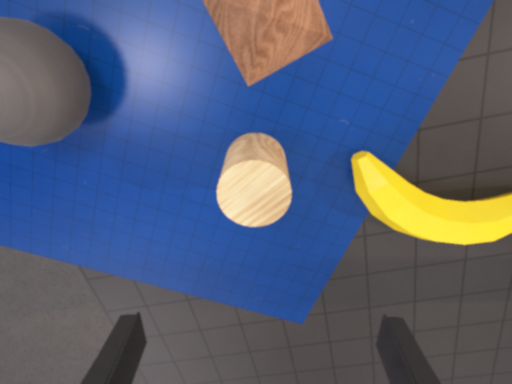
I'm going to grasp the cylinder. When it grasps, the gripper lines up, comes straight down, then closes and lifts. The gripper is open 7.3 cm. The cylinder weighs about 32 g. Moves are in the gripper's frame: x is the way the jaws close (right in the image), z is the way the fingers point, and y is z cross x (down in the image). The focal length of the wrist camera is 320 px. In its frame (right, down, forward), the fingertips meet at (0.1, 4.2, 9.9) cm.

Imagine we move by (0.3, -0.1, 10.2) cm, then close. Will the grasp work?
Yes.

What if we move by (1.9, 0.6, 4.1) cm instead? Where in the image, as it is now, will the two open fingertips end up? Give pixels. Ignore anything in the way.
(220, 258) and (390, 259)

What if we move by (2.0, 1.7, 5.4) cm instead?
(225, 259) and (377, 260)

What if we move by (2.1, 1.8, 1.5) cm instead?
(221, 327) and (415, 329)

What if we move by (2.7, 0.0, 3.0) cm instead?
(237, 263) and (423, 265)
